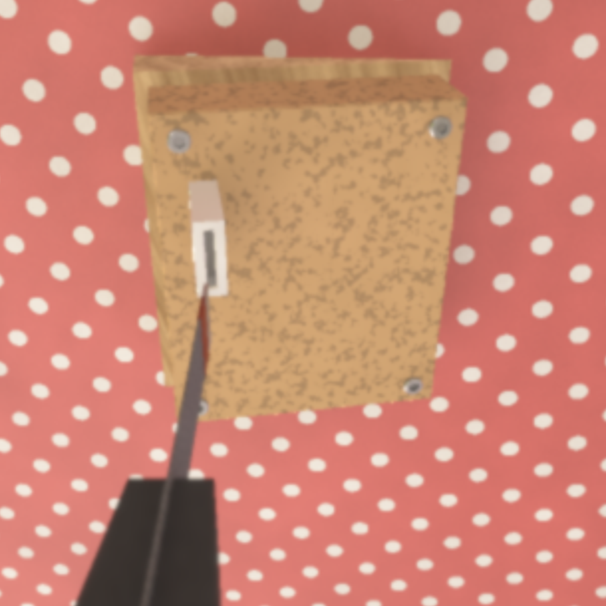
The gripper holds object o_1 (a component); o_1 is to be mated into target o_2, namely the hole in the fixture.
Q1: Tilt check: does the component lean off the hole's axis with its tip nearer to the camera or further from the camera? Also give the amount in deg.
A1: further, 1 deg
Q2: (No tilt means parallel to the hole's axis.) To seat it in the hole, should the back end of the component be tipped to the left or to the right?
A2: right
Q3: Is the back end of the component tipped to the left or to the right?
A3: left
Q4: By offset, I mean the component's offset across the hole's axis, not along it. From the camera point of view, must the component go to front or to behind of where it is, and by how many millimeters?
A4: To behind, 3.1 mm
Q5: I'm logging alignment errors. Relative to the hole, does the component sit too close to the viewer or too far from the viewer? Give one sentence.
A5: It sits too close to the viewer.
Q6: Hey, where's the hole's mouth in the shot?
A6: [210, 260]
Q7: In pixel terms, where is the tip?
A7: [207, 312]
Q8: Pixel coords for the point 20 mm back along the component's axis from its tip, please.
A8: [193, 393]
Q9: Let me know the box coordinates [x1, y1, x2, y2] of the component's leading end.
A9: [203, 282, 211, 340]
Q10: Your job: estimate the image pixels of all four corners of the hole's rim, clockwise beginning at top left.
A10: [203, 231], [214, 231], [217, 287], [207, 287]
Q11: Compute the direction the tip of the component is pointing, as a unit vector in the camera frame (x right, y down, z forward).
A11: [0.00, -0.48, 0.88]
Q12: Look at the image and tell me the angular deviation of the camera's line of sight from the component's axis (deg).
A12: 33 deg
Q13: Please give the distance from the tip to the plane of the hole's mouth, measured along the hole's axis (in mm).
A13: 22.3 mm
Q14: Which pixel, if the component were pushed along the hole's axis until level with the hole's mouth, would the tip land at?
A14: [200, 246]
